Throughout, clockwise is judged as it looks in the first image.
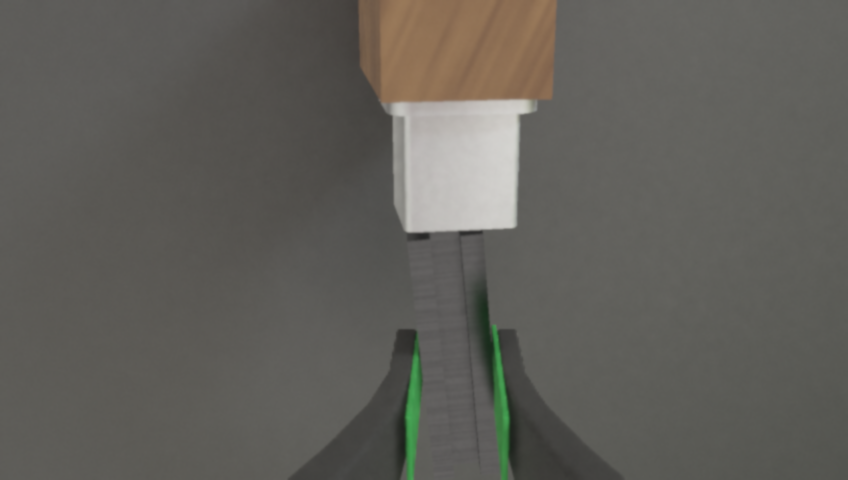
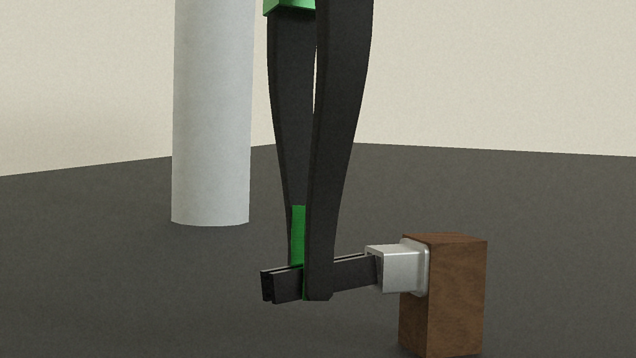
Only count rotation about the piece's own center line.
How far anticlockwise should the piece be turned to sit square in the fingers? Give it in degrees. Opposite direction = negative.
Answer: -4
